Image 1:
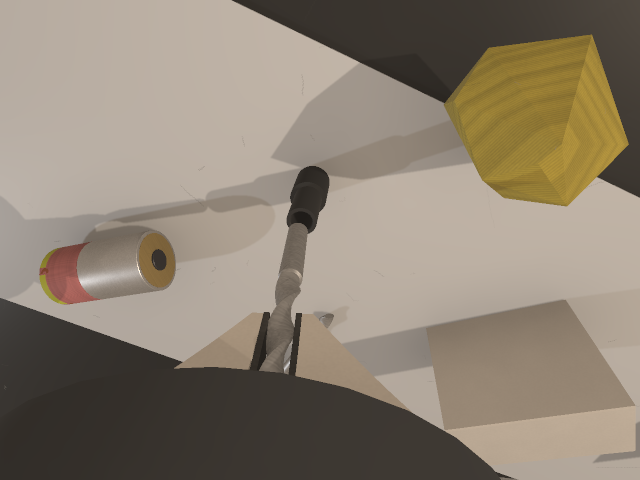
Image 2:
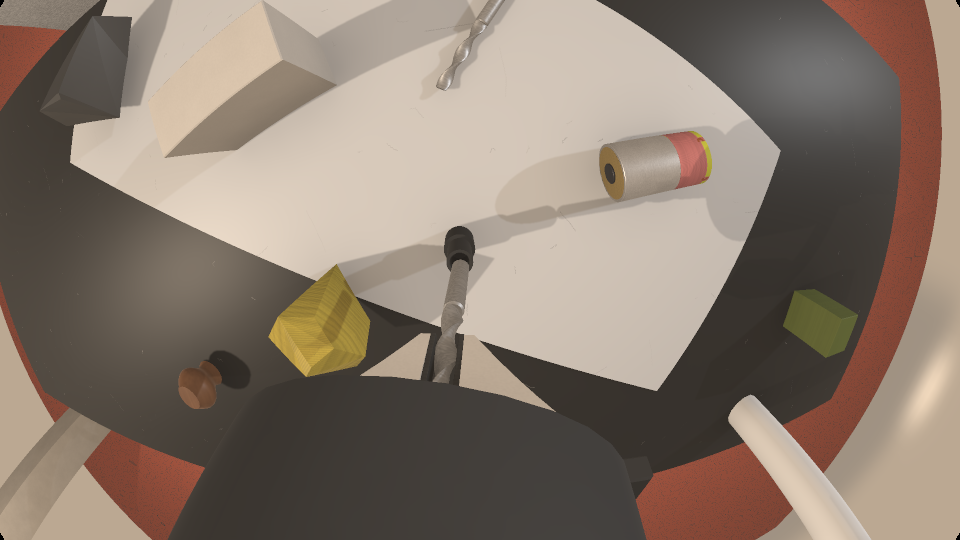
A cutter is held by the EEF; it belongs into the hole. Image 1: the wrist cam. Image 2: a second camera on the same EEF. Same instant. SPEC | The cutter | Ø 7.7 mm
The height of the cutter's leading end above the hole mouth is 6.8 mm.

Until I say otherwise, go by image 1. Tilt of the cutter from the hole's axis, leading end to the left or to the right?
Left

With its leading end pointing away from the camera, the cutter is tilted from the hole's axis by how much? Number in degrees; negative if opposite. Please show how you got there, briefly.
If it were straight, the cutter would be seen about 32° from end-on
It's seen about 25° from end-on
Its back end leans 32 - 25 = 7° nearer to the camera, so its leading end points further from the camera
Answer: 7

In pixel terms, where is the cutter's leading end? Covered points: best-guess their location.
x=298, y=230

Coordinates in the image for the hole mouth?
x=301, y=221

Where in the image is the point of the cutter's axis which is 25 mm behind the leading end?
x=292, y=262

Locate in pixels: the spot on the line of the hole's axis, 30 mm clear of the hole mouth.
x=288, y=264

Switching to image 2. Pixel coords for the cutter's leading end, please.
x=460, y=266

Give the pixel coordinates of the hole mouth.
x=459, y=262

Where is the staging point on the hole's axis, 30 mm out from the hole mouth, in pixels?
x=460, y=287

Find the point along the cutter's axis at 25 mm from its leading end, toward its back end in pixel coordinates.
x=456, y=295

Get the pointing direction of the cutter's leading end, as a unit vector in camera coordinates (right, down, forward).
[0.02, -0.44, 0.90]

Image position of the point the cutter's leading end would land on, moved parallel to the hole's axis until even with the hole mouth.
x=460, y=261

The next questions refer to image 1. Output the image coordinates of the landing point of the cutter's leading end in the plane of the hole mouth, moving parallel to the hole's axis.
x=300, y=222

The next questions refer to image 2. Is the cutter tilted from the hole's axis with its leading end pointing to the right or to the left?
Right
